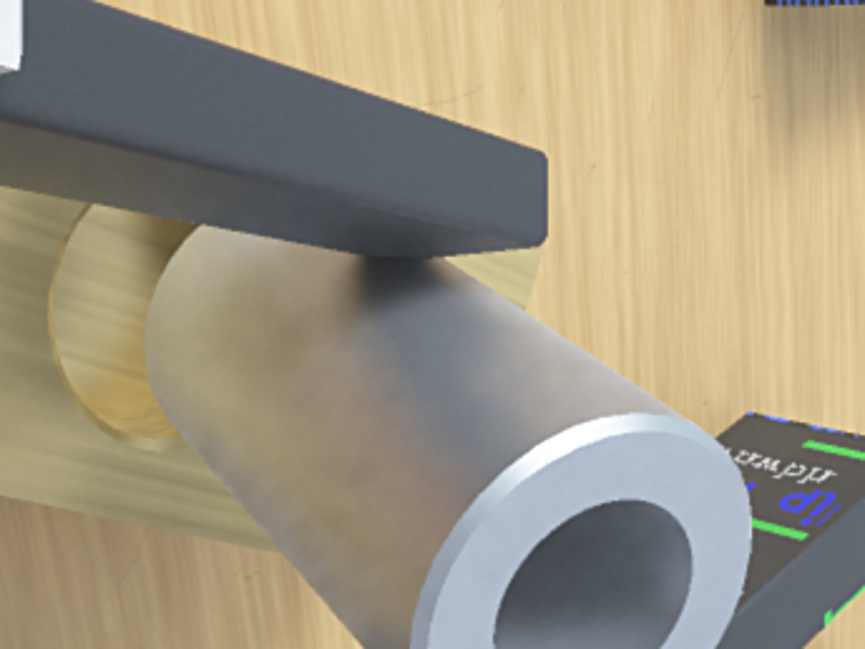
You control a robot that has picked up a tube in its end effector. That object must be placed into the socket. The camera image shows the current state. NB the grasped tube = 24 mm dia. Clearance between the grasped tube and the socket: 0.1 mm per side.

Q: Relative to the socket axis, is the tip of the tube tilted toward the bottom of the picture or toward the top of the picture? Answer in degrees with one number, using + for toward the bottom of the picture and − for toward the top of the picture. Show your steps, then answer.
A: Tip at (283, 328)
30 mm back along its center line: (464, 489)
If it were straight, that would be at (560, 389)
The difference has a component of 116.3 px toward the bottom of the picture
At about 14.85 px/mm, that's 116.3 / 14.85 = 7.8 mm
Its rear end leans asin(7.8 / 30) = 15° that way, so its tip points toward the top of the picture
So: -15
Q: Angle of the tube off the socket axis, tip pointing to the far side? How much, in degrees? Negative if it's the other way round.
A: 11
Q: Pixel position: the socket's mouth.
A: (178, 306)
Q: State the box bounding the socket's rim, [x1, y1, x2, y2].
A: [58, 168, 284, 439]
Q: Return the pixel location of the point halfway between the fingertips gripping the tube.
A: (469, 477)
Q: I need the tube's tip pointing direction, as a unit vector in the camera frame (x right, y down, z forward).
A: [-0.45, -0.43, 0.78]
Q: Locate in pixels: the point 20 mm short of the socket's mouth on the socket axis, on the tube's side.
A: (323, 338)
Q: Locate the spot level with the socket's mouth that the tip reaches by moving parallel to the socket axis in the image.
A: (178, 305)
